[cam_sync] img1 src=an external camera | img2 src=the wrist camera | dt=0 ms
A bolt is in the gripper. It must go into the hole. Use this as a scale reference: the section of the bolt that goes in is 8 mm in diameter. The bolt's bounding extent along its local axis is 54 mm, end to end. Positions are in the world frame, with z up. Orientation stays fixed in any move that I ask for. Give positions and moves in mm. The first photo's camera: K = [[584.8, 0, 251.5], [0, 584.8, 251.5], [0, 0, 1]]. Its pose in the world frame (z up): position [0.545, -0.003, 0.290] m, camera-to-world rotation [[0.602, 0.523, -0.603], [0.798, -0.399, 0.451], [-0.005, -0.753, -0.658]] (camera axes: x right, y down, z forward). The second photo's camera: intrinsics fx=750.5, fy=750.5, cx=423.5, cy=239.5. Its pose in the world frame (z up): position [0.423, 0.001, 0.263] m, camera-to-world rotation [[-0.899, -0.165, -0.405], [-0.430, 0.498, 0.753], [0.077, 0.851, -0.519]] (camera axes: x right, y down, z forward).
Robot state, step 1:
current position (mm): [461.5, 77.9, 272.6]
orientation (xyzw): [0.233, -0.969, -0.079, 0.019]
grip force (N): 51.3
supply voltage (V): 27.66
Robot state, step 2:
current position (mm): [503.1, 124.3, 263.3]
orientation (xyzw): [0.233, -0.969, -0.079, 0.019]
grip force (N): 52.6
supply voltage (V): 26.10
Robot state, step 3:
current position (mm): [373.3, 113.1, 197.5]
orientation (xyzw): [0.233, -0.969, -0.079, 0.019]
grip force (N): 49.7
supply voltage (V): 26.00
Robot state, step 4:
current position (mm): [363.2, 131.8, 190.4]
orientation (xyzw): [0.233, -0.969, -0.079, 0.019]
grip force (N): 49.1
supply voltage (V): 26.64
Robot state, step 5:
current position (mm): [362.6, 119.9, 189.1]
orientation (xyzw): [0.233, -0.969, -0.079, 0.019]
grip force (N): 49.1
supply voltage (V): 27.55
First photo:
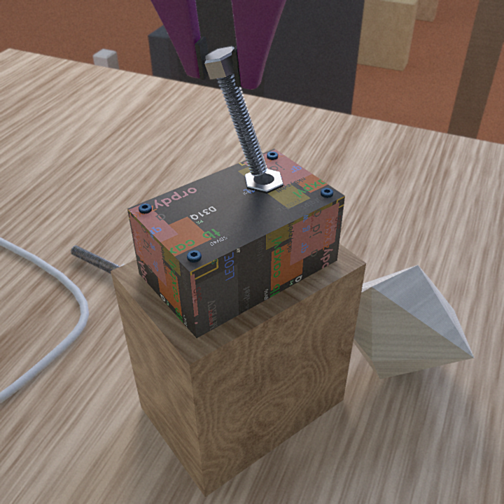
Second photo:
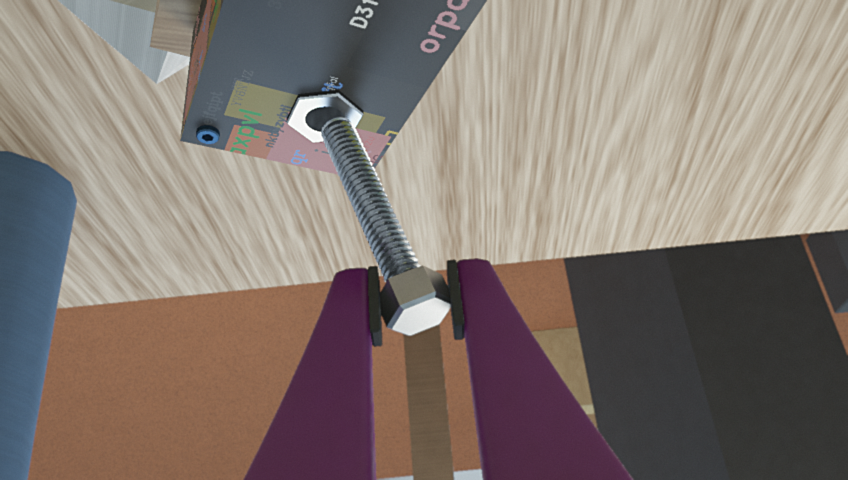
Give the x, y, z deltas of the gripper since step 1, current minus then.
[-98.9, 42.0, -83.5]
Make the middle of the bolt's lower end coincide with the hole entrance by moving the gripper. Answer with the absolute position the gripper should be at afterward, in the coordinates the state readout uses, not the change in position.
[365.2, 120.4, 186.8]
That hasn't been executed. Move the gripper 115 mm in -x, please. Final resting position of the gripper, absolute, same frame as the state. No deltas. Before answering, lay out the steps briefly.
Now at [362.6, 119.9, 189.1]
Move by [-115.0, 0.0, 0.0]
x: 362.6 - 115.0 = 247.6
y: 119.9 + 0.0 = 119.9
z: 189.1 + 0.0 = 189.1
So: [247.6, 119.9, 189.1]
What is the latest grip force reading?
49.1 N
